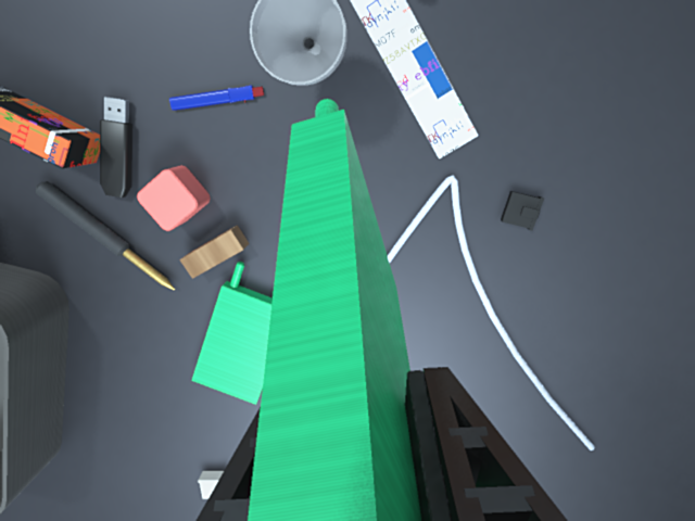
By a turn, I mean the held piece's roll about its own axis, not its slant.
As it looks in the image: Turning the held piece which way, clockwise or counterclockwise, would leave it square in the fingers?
Clockwise
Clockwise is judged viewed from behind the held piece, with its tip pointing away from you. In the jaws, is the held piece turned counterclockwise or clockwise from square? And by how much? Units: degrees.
13° counterclockwise
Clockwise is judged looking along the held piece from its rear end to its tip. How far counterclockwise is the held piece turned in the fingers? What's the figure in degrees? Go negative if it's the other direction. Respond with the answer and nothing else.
13
